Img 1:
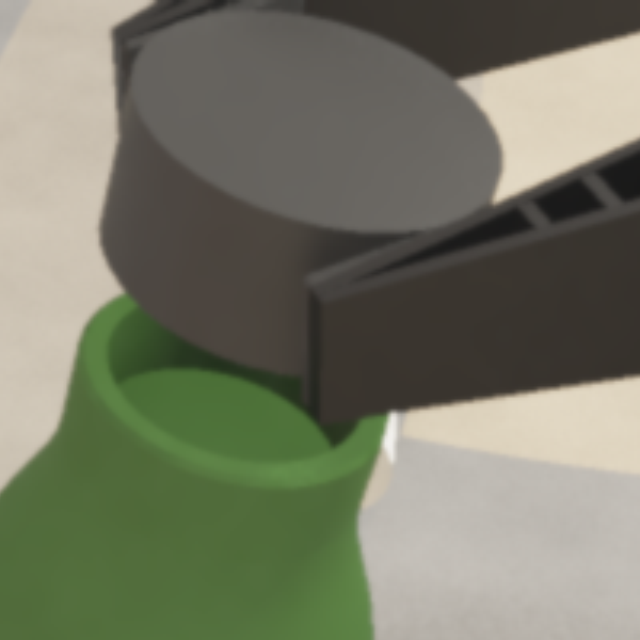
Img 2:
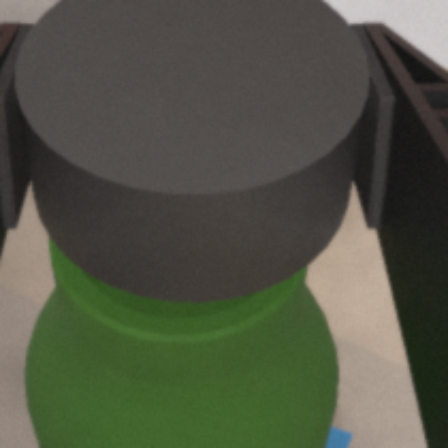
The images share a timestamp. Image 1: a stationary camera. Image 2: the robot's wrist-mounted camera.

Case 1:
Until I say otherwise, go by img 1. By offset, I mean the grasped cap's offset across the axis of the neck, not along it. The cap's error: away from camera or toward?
Away from the camera.
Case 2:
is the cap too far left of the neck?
no
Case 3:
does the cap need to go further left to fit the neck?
yes
